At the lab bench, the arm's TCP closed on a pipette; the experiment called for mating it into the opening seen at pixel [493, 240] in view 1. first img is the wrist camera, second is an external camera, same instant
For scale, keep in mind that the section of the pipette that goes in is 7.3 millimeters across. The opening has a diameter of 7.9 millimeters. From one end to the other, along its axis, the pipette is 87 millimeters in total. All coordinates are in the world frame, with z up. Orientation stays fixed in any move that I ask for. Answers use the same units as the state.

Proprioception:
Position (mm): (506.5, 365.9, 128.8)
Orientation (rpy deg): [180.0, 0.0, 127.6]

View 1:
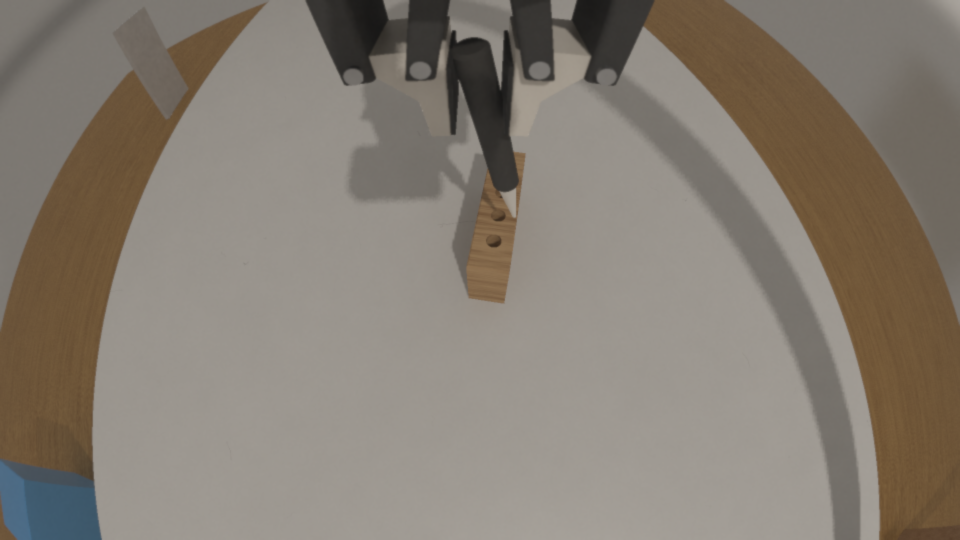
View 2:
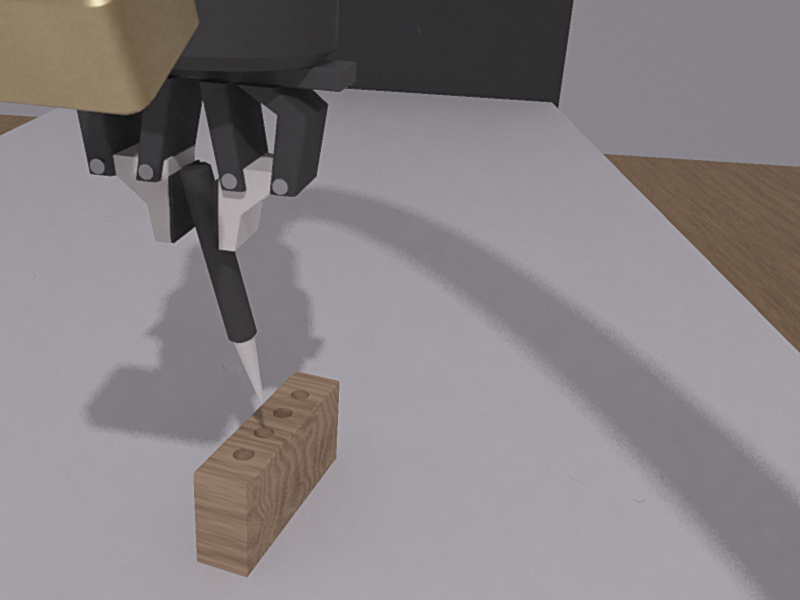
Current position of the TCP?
(506.5, 365.9, 128.8)

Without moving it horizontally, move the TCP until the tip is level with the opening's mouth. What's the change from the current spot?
(0.0, 0.0, -25.7)

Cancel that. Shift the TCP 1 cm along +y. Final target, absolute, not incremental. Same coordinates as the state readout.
(506.5, 375.9, 128.8)
